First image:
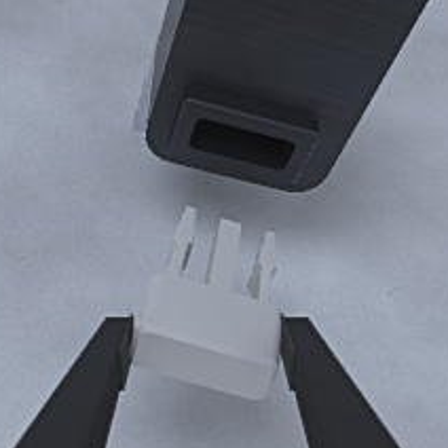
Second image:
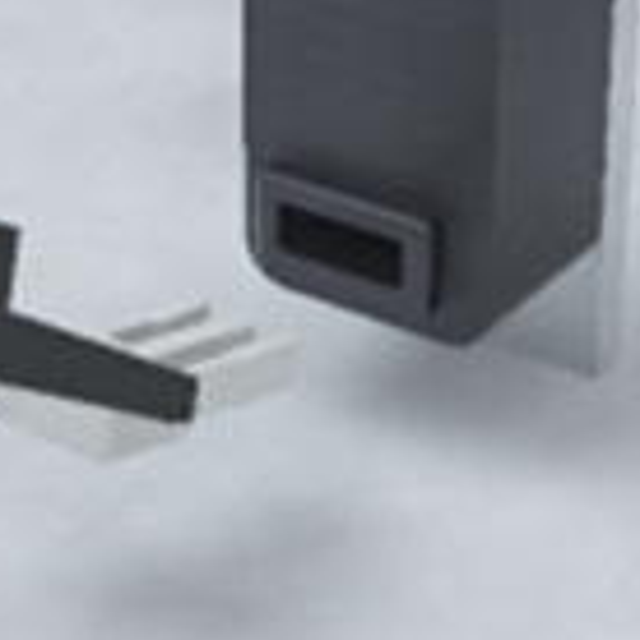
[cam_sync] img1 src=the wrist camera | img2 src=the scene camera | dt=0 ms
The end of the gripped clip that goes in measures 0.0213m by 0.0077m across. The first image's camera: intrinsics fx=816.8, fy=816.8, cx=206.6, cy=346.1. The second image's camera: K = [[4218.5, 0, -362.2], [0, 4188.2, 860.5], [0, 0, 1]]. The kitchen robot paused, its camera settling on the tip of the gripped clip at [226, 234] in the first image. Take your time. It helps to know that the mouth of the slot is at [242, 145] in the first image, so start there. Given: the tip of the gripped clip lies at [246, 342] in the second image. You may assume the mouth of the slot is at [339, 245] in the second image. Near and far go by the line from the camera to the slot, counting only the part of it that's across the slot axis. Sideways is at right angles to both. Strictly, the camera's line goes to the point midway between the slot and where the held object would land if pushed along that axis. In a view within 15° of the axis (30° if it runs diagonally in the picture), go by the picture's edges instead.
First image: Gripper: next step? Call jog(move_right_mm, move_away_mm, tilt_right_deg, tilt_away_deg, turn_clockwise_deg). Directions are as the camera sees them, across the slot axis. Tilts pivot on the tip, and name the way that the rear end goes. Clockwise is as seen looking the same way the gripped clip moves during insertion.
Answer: jog(2.6, -5.0, 4, 14, 2)
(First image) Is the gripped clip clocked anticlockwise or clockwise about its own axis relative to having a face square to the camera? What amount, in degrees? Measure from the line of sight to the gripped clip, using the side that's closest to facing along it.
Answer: Clockwise, 8 degrees
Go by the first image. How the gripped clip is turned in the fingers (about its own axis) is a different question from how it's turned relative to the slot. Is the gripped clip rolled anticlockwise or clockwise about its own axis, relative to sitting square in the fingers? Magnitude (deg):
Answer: Clockwise, 16 degrees
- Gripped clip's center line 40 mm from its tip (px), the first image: [202, 366]
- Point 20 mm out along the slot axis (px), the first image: [240, 213]
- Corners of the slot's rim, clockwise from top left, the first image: [197, 116], [298, 143], [283, 171], [186, 147]
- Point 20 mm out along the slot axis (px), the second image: [258, 307]
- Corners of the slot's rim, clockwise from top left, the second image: [275, 198], [404, 241], [403, 294], [275, 250]
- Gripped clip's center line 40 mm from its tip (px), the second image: [46, 405]
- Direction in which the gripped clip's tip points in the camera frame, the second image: [0.77, -0.29, 0.57]
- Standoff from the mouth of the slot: 2.1 cm
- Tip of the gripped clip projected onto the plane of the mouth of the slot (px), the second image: [332, 276]
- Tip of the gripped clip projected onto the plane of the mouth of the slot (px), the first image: [229, 162]
